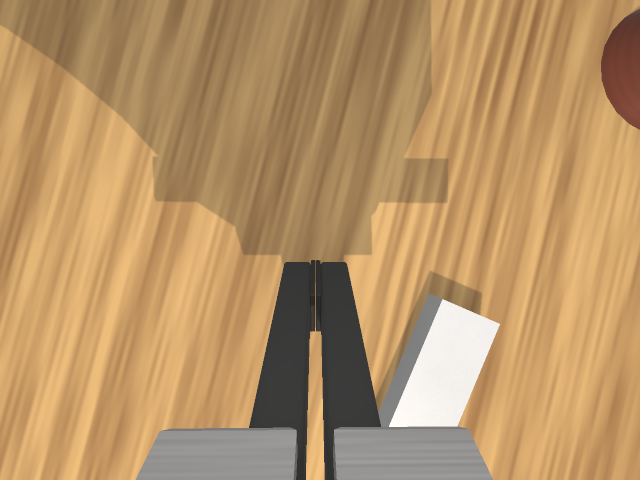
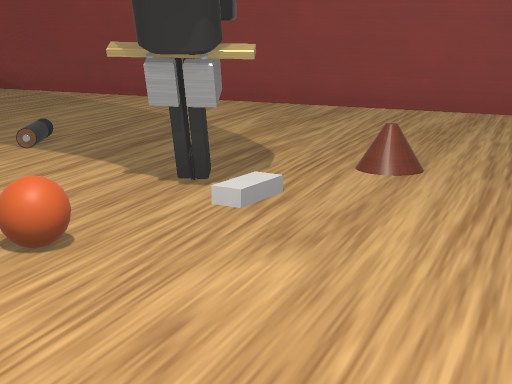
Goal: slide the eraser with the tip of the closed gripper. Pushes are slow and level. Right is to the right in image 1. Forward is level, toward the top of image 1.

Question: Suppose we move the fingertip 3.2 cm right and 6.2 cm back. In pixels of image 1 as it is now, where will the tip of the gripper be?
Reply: (404, 450)

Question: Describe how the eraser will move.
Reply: It slides, and turns counterclockwise by about 30° (seen from above).

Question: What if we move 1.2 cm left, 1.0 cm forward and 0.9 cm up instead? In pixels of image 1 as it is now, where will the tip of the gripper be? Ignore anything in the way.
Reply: (278, 250)

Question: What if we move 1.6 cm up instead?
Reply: (315, 282)

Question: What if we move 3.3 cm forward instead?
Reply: (315, 184)
